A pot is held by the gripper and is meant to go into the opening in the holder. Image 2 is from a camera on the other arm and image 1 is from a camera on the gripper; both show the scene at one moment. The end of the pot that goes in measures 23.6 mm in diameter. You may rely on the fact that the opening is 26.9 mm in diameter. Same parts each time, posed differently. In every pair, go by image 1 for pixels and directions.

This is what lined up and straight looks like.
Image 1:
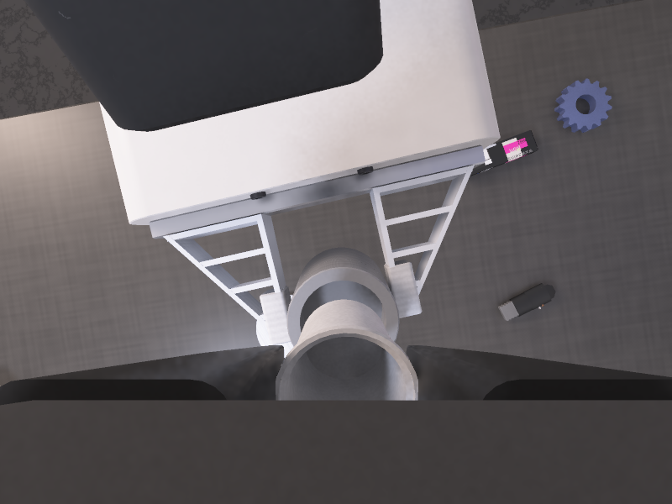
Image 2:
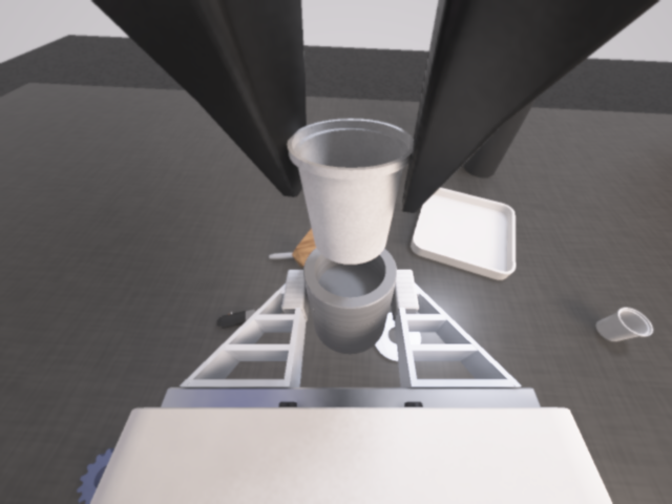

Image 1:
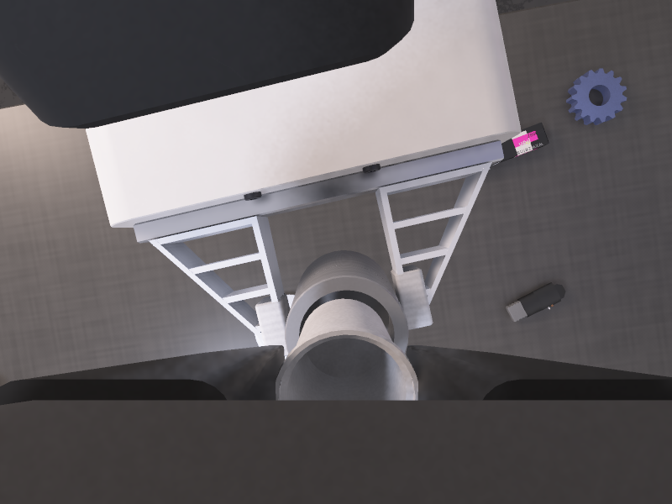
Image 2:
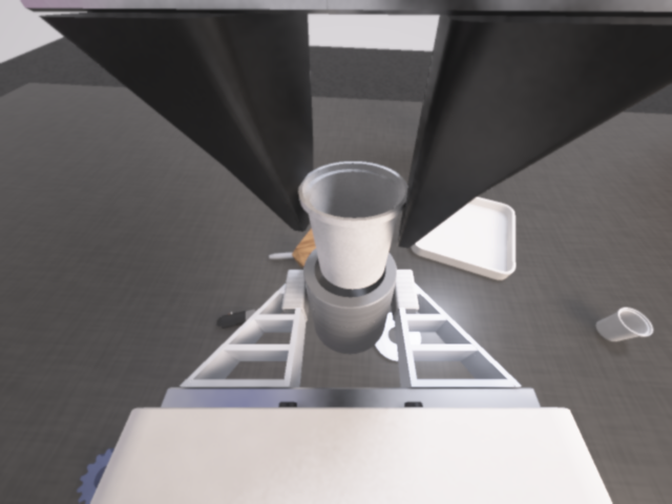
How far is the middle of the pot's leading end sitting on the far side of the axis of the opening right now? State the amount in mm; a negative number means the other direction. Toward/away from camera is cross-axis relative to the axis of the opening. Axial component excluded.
-0.2
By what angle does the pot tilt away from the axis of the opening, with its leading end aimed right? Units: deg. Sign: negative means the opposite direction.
0
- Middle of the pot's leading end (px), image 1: (344, 339)
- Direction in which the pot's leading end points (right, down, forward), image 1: [0.00, -0.18, 0.98]

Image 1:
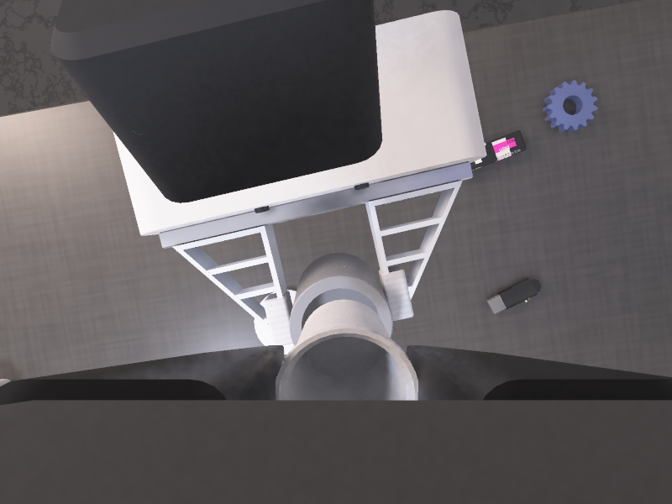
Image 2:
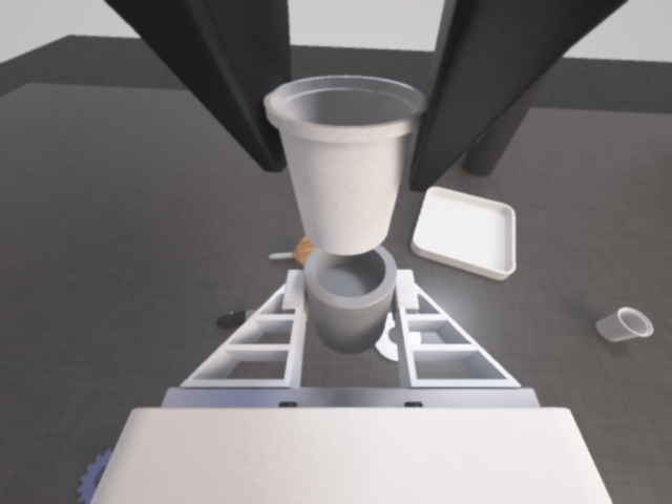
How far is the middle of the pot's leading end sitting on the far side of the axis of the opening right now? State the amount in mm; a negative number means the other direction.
-5.9
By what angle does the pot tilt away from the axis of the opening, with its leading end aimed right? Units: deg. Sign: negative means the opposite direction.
+1
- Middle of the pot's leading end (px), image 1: (344, 340)
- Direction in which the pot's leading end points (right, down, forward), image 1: [0.00, -0.17, 0.99]
